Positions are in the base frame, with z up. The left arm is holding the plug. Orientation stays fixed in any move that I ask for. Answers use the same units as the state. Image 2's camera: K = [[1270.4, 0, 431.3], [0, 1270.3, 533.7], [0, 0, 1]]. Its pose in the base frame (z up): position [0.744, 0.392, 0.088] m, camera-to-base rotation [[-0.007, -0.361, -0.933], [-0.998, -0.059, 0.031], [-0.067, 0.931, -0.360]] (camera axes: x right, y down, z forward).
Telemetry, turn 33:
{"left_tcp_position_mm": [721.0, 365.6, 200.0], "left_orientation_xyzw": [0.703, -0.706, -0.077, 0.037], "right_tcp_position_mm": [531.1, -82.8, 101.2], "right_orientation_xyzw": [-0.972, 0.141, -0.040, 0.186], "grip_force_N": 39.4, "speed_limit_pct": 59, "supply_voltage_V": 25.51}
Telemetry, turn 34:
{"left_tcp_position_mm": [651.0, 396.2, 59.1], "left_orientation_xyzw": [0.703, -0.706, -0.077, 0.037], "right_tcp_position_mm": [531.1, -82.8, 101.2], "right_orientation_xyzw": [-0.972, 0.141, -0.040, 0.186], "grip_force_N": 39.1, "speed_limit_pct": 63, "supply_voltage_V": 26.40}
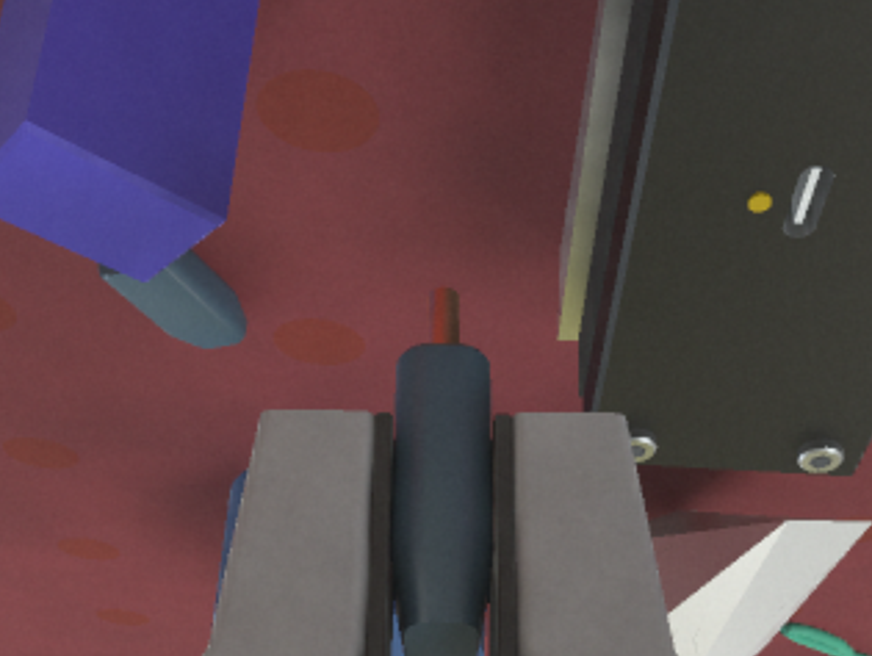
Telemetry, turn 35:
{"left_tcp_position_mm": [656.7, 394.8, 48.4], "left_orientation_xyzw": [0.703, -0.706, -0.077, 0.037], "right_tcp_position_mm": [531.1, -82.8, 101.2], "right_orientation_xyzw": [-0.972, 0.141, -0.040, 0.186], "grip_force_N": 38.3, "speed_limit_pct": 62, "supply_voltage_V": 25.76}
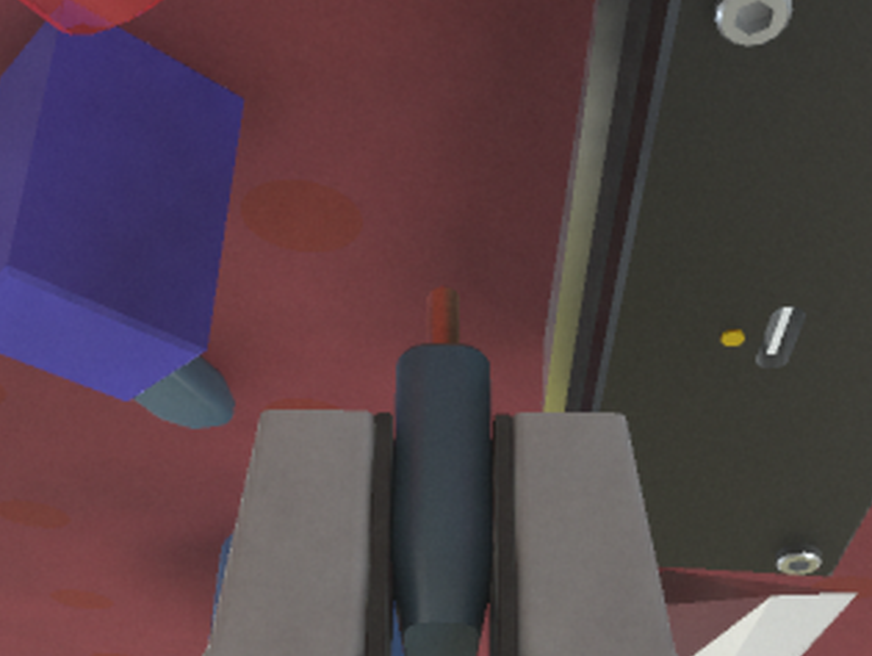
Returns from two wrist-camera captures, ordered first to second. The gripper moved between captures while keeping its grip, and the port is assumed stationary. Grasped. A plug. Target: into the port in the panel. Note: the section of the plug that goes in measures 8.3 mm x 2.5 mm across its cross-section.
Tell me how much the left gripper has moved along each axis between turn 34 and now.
[5.7, -1.4, -10.7]
